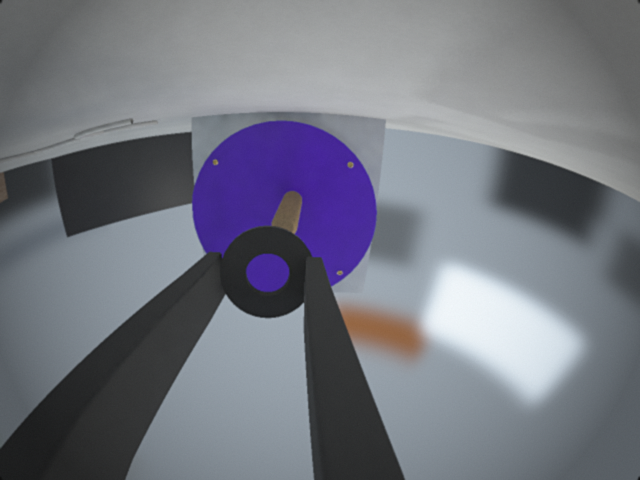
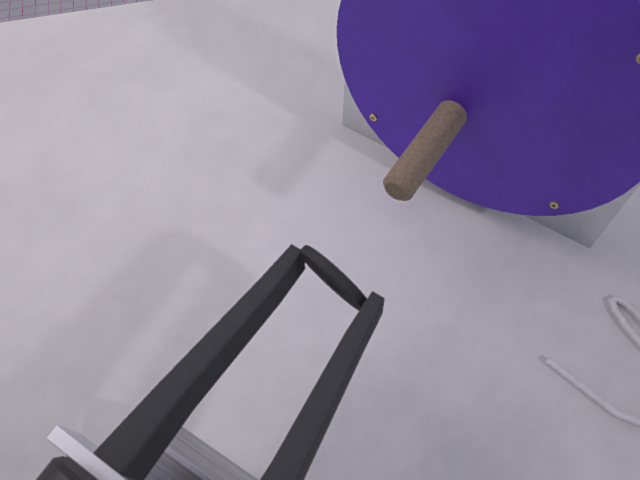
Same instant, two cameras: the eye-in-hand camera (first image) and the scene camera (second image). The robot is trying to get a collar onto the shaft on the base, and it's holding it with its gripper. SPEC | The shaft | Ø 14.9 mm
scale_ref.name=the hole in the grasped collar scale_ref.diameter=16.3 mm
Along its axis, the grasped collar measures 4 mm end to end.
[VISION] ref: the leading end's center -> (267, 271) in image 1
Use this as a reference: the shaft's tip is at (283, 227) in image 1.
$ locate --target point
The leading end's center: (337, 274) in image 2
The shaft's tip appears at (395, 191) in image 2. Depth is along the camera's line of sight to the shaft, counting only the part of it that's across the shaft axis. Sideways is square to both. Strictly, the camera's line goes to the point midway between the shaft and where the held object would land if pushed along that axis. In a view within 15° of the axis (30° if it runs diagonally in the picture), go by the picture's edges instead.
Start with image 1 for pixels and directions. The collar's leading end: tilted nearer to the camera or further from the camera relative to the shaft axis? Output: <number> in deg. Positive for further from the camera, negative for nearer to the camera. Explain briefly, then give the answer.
If it were straight, the collar would be seen about 34° from end-on
It's seen about 18° from end-on
Its tail end leans 34 - 18 = 16° nearer to the camera, so its leading end points further from the camera
Answer: +16
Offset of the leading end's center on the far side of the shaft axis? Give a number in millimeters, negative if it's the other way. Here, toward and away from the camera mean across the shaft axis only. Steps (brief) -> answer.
Image 1: leading end at (267, 271), shaft at (283, 227)
Image 2: leading end at (337, 274), shaft at (395, 191)
Let g be the gap along the axis, d the offset away from image 1's camera, and s the offset to the right in image 1
s ≈ -0.9 mm
In image 1 it looks 18.0 mm out along the axis: 0.39 g + 0.92 d + 0.01 s = 18.0
In image 2 it looks 40.6 mm out along the axis: 0.84 g - 0.55 d - 0.02 s = 40.6
Solving: g = 47.8 mm, d = -0.7 mm
Answer: -0.7
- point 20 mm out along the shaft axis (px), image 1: (278, 242)
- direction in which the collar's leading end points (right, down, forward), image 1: [-0.21, -0.19, 0.96]
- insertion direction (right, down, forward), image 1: [-0.02, -0.42, 0.91]
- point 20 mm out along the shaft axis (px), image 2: (371, 223)
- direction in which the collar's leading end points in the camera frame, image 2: [0.68, -0.72, 0.14]
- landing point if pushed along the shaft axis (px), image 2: (396, 193)
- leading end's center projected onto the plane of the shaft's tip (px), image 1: (282, 225)
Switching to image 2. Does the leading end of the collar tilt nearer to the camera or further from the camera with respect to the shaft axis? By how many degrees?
nearer, 17 degrees
